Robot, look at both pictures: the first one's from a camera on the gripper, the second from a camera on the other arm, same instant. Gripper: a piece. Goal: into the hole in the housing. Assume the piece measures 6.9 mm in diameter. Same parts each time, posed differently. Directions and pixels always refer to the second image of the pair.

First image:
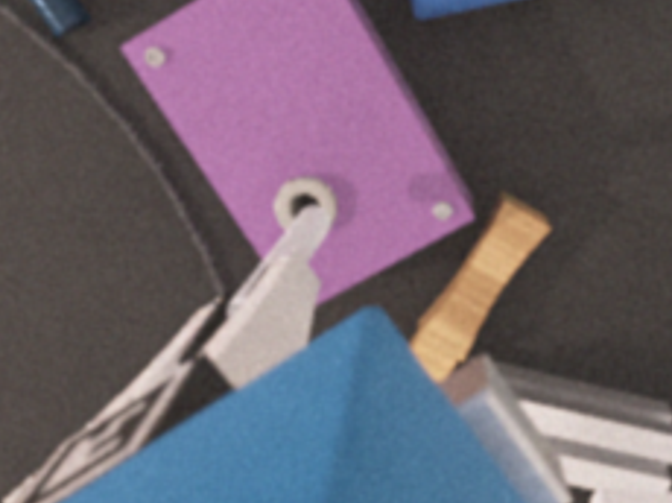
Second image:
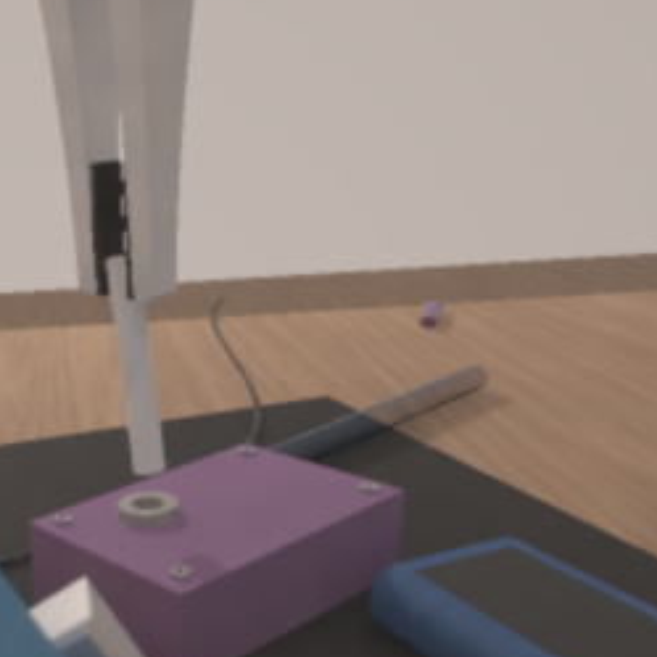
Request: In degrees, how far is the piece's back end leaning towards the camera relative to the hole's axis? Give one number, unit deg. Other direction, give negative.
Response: -5
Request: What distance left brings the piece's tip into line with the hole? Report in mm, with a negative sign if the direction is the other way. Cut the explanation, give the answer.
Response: 0.5
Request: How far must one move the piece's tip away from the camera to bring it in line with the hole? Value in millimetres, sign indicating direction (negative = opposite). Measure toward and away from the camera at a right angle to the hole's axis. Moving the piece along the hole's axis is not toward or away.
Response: 3.6

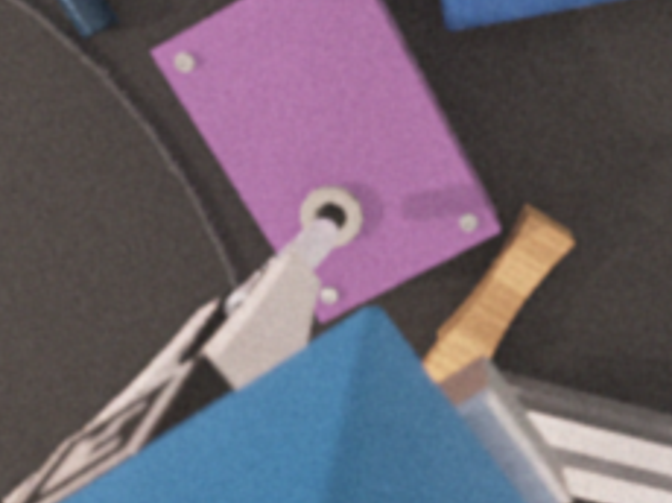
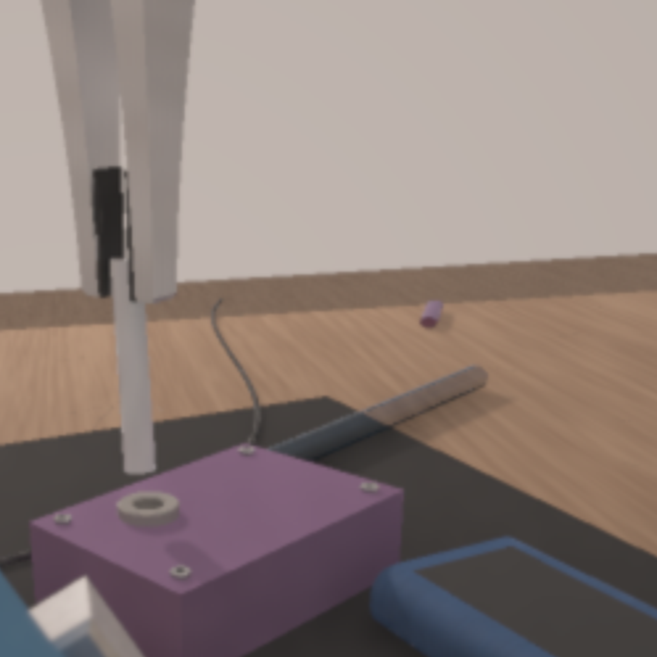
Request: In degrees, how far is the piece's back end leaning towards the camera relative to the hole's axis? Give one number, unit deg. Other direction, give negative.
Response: -8
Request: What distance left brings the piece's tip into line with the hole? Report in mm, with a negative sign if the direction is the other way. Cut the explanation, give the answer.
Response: -1.7
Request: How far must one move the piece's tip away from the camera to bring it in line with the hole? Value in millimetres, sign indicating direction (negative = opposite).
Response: -0.4

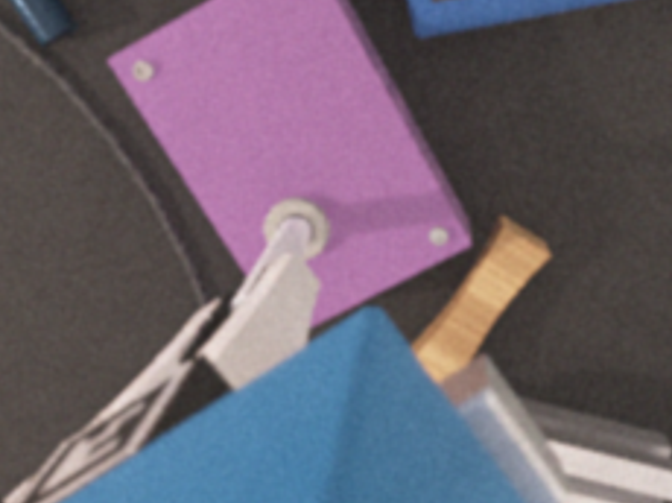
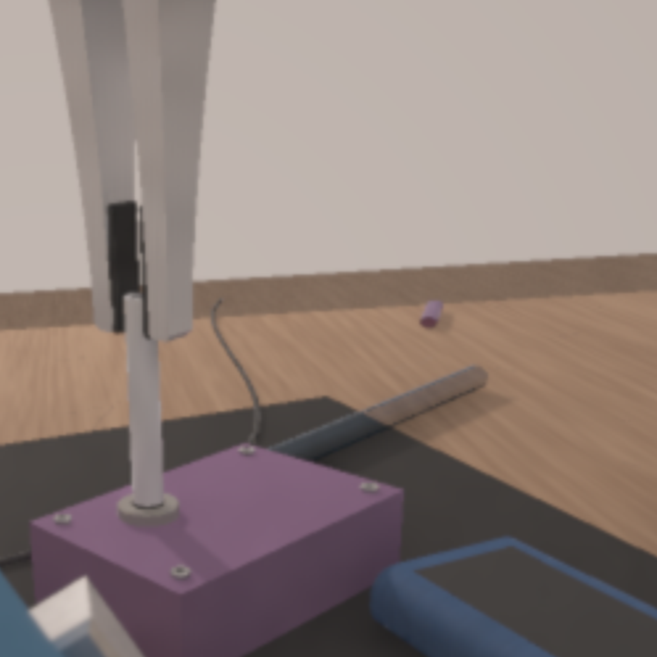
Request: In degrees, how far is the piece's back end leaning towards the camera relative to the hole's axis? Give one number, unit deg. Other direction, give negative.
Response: 0
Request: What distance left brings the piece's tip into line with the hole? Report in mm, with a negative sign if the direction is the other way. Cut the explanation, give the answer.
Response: 0.0
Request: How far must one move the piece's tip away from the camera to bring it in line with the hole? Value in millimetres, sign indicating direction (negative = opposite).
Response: 0.1

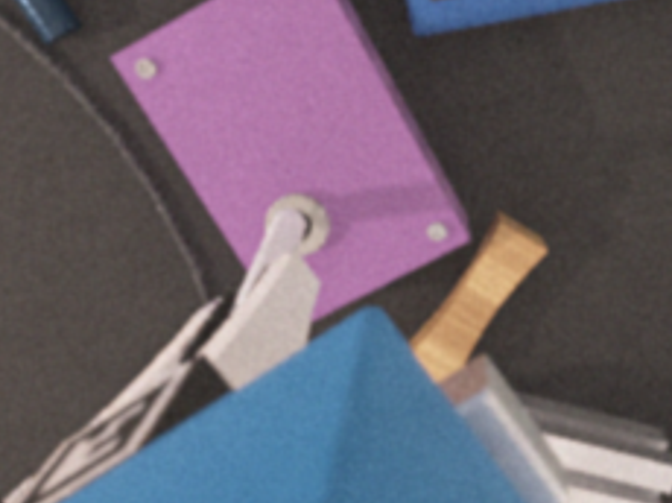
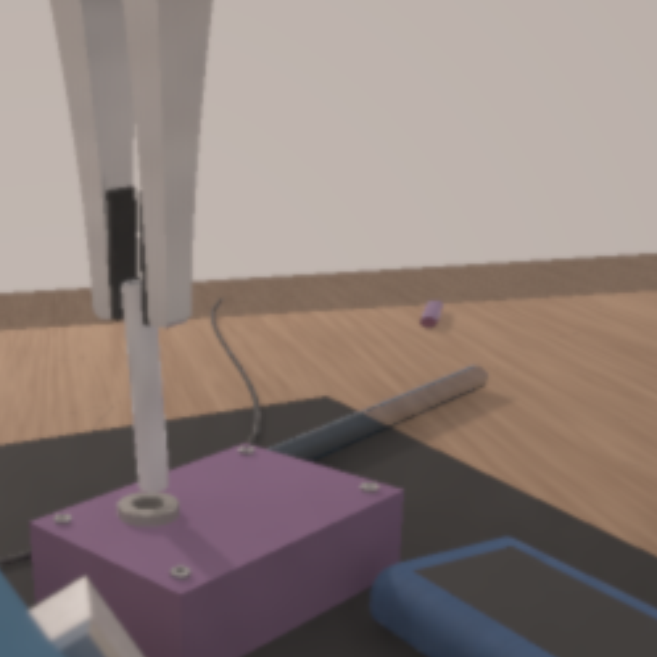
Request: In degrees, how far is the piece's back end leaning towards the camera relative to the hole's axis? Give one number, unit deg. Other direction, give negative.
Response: 3
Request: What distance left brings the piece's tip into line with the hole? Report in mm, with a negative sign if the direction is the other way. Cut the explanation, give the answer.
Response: 1.5
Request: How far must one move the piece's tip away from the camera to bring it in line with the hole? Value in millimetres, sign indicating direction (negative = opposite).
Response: -1.4

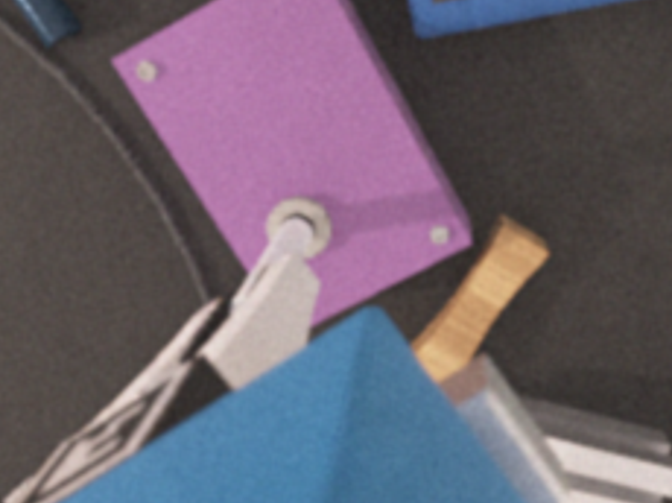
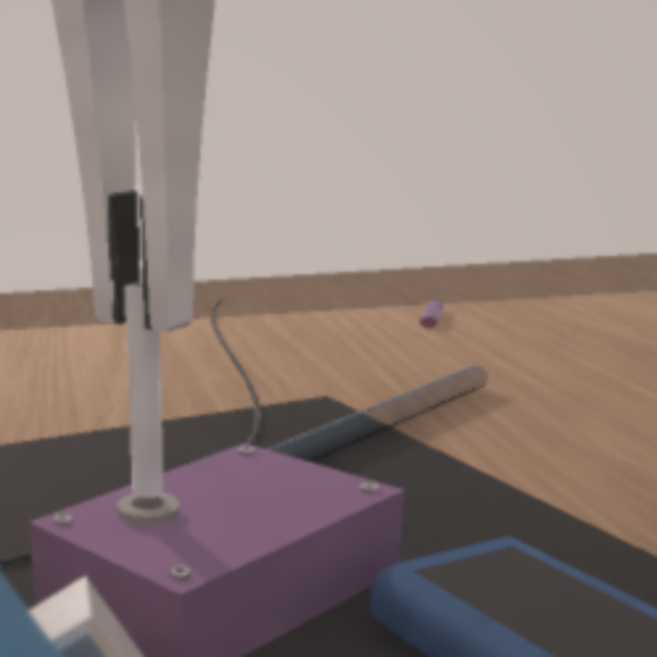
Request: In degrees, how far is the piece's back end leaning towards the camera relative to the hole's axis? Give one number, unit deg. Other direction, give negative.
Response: 0
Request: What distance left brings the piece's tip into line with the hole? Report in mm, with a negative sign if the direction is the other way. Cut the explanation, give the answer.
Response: 0.0
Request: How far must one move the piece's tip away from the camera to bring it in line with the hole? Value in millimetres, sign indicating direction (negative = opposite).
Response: 0.0

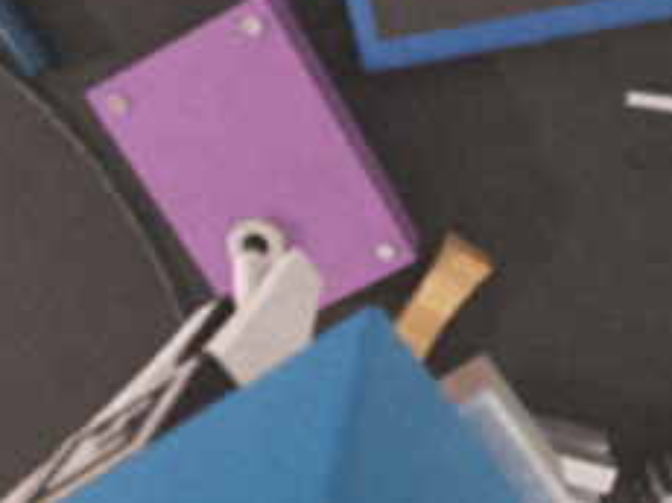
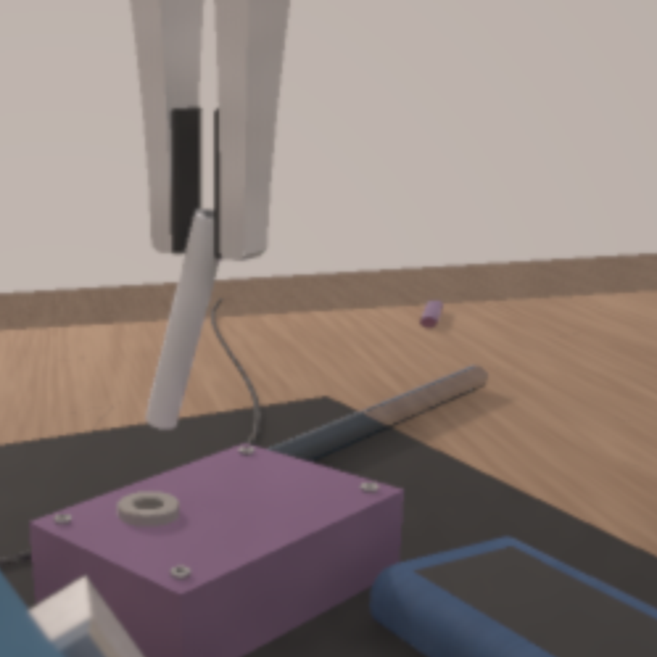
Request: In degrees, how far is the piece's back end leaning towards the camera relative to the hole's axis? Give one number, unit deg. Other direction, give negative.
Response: 12
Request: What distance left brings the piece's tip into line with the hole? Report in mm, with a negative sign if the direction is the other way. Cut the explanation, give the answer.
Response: 3.3
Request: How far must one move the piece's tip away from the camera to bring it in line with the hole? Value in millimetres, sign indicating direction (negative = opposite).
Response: 2.9
